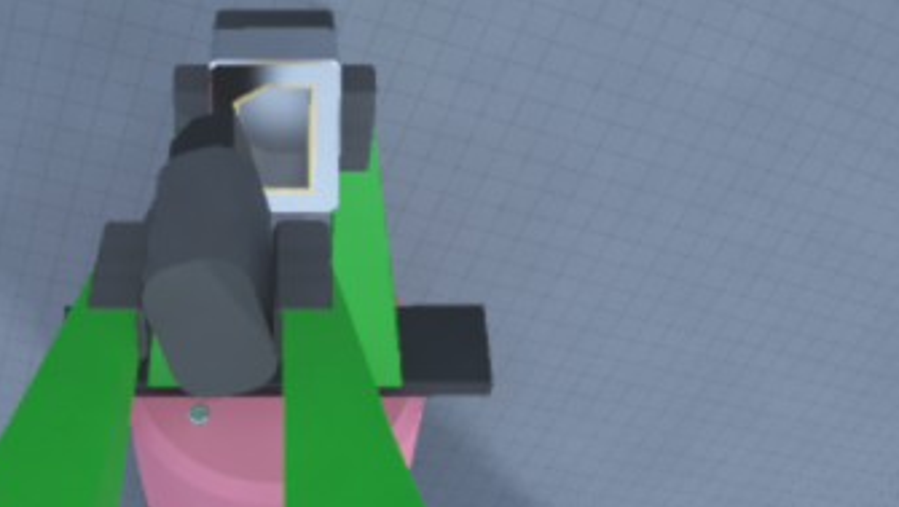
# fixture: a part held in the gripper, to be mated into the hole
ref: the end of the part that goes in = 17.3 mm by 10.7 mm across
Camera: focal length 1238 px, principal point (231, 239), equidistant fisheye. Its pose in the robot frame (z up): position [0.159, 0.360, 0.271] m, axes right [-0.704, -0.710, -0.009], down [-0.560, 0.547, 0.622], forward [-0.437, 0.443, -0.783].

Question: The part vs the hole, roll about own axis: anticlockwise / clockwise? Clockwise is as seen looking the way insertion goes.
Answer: Anticlockwise

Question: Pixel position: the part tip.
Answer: (218, 167)

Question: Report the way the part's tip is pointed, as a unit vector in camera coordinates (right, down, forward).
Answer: [0.01, -0.51, 0.86]

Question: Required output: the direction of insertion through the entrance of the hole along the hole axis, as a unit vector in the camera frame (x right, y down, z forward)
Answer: [0.03, -0.52, 0.86]

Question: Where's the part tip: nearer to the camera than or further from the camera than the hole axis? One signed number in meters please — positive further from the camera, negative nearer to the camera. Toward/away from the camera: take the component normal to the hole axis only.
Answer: -0.0030

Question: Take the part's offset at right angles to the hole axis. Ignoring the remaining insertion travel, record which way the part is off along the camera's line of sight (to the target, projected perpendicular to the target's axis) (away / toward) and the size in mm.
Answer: Toward, 3.0 mm

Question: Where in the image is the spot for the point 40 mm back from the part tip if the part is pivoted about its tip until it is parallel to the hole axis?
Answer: (205, 323)

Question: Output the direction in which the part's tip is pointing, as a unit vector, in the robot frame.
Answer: [-0.10, 0.09, -0.99]

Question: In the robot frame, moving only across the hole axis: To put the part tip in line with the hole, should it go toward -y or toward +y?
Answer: -y

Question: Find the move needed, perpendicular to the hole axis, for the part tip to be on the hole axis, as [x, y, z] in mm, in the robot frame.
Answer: [-8.2, -3.7, 0.6]

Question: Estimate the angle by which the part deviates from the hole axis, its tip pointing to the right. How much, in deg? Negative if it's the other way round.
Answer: -0.9

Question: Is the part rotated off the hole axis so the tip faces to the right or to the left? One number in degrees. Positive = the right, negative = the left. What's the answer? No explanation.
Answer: -0.9
